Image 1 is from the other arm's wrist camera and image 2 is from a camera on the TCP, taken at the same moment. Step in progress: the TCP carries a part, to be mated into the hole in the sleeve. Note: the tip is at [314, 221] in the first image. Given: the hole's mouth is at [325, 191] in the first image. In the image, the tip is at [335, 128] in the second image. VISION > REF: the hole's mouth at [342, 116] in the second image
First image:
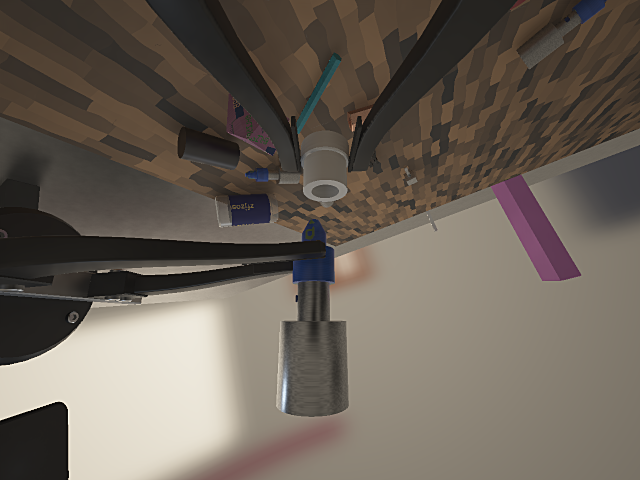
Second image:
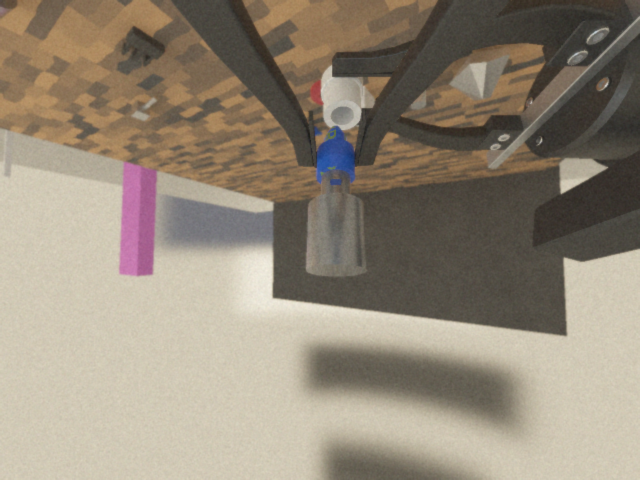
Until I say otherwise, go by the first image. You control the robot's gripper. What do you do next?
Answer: Shift the part 4.9 mm right and 3.7 mm closer to the camera. Then slide it straight in.
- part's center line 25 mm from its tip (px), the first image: [313, 276]
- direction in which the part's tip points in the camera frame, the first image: [0.00, -0.95, 0.30]
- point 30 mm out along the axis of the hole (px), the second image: [343, 164]
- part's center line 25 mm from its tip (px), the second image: [335, 172]
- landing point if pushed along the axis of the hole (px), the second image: [335, 108]
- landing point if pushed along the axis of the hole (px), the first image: [314, 195]
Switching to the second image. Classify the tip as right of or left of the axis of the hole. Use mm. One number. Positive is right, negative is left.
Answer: -3.6
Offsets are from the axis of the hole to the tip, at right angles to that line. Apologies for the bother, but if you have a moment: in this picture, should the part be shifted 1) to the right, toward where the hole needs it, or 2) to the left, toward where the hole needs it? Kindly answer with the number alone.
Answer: 1
